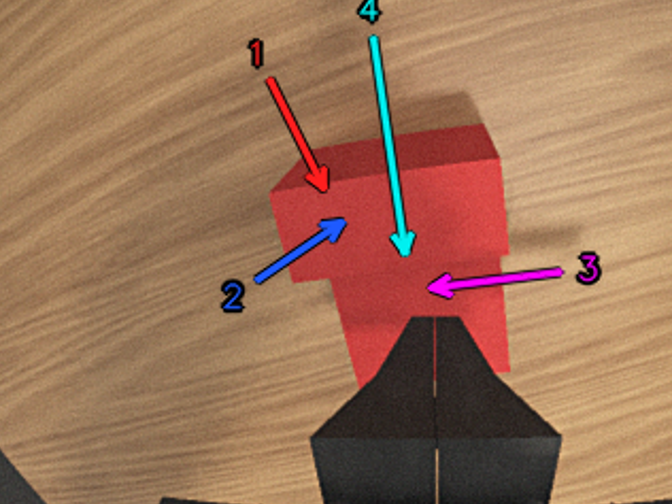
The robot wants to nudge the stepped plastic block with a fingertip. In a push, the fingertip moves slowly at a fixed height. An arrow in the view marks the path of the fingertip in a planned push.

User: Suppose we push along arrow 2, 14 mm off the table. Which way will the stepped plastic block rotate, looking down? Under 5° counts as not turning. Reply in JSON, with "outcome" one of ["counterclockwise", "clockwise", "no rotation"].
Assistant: {"outcome": "clockwise"}
